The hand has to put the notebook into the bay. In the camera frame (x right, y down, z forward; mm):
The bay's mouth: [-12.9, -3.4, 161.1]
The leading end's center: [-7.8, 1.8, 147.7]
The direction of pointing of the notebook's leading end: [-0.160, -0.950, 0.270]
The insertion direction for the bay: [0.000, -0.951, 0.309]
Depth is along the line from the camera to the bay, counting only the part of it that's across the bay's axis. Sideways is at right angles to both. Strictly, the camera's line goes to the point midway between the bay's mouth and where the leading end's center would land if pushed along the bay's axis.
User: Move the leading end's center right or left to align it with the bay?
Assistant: left

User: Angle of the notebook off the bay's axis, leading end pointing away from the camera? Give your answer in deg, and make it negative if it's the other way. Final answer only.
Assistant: -1

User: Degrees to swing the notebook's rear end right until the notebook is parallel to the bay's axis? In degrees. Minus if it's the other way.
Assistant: -9

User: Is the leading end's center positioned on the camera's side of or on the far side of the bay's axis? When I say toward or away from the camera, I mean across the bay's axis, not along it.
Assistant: camera's side
